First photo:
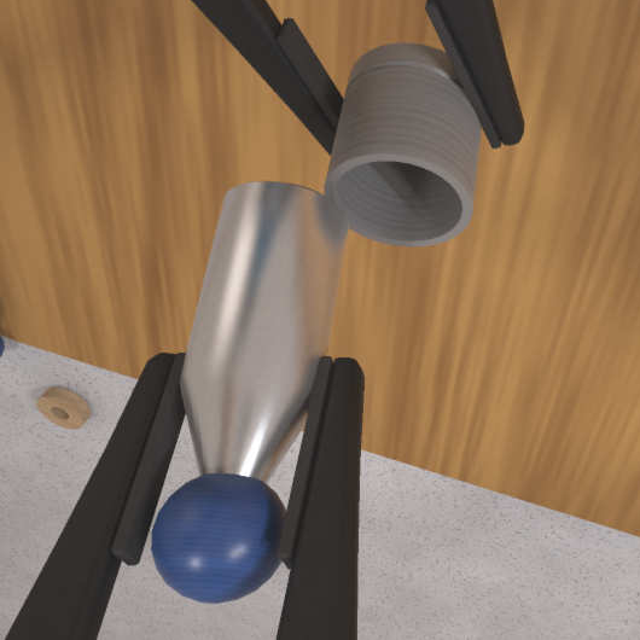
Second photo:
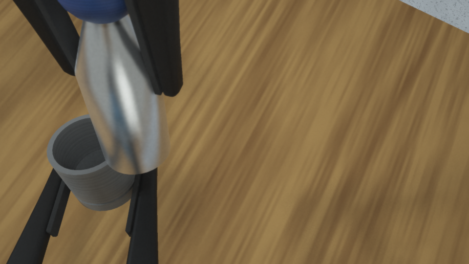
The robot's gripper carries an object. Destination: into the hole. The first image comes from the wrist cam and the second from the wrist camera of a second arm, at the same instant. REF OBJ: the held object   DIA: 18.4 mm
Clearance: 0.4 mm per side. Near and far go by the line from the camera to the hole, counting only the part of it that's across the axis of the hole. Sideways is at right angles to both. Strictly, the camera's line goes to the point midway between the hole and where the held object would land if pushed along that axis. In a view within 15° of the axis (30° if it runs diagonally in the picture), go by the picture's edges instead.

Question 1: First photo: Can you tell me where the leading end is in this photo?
[287, 212]
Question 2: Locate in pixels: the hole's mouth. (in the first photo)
[399, 203]
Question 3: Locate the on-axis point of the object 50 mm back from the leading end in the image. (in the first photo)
[220, 547]
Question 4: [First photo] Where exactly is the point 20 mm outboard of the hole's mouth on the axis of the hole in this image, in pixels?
[380, 315]
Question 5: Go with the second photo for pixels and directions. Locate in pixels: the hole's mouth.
[86, 142]
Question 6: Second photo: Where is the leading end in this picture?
[138, 149]
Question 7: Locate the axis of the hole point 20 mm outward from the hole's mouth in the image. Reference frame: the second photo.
[59, 95]
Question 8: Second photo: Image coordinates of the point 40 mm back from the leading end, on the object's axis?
[106, 20]
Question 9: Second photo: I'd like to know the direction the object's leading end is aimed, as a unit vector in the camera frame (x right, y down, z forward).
[-0.04, 0.70, 0.72]
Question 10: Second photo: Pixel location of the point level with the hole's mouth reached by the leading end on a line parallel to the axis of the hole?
[139, 153]
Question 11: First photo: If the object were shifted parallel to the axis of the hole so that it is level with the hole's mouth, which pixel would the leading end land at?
[289, 203]
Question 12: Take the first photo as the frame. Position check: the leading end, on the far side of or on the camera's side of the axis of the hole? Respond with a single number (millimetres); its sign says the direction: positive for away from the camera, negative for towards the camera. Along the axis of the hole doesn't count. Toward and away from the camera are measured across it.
6.2
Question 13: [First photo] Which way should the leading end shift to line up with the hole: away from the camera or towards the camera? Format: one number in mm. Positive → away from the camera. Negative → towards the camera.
-6.2
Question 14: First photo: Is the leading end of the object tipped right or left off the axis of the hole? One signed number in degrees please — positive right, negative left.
-2
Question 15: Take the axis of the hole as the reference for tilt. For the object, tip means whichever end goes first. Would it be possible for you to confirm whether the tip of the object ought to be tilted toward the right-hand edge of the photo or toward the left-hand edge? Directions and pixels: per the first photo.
It ought to be tilted toward the right-hand edge.
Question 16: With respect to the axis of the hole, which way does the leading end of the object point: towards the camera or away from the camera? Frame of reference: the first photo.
towards
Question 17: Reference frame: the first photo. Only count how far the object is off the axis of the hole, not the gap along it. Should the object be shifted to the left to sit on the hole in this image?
No
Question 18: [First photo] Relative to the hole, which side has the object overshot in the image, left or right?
Left
